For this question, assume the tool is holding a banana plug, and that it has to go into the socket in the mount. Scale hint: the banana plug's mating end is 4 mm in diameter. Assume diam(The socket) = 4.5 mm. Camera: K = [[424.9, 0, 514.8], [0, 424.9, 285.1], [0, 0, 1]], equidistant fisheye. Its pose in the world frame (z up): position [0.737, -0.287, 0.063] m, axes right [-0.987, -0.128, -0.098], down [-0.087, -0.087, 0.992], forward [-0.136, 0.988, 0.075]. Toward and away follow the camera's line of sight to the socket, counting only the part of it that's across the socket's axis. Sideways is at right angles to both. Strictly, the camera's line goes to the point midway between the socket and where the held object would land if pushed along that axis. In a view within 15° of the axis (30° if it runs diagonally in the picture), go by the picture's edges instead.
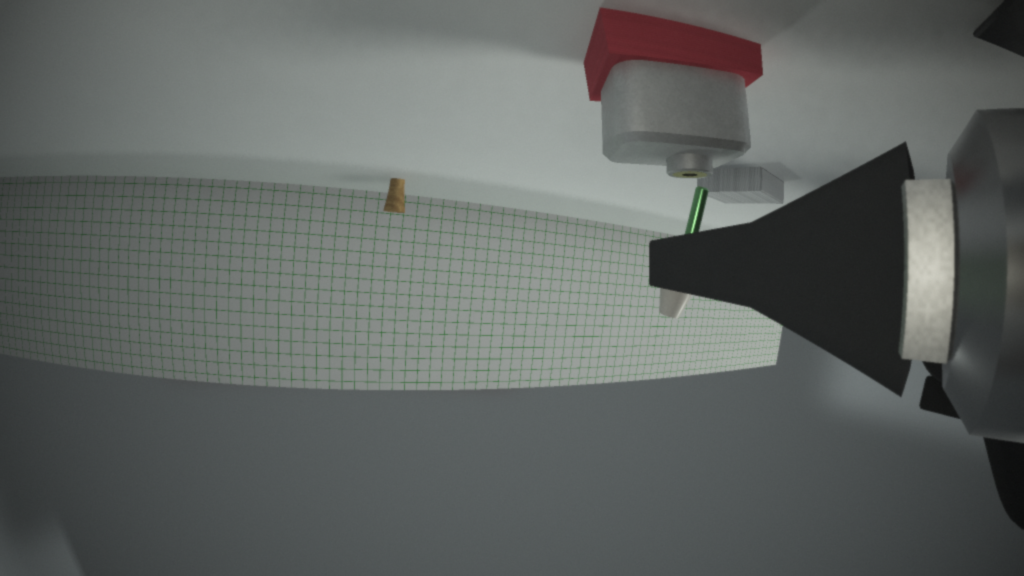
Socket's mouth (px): (689, 174)
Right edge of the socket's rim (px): (697, 174)
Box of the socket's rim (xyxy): [682, 173, 697, 176]
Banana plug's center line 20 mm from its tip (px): (686, 254)
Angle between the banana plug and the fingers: 106°
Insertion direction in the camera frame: [0.01, -1.00, -0.07]
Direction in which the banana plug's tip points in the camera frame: [0.20, -0.95, -0.25]
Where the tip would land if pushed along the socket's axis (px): (702, 178)

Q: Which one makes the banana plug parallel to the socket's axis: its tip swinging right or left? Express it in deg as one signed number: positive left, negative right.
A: 14

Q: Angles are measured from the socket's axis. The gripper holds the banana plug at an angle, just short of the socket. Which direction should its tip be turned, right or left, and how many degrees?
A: Left, 14 degrees

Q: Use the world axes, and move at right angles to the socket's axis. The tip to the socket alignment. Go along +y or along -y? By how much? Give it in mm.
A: 2.5 mm -y

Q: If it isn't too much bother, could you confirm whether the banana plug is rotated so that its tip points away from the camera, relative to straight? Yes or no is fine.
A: No

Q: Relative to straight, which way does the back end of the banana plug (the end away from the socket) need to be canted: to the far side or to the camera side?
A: Camera side

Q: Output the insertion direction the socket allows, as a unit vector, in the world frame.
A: [0.09, 0.01, -1.00]

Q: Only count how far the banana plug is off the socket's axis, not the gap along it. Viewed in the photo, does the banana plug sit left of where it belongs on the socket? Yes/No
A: No

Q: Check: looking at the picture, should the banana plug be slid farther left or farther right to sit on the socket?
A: Farther left

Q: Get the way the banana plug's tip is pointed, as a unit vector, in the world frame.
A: [-0.08, -0.19, -0.98]

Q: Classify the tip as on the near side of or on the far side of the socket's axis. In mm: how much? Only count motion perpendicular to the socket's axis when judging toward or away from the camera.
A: 5.2 mm to the far side
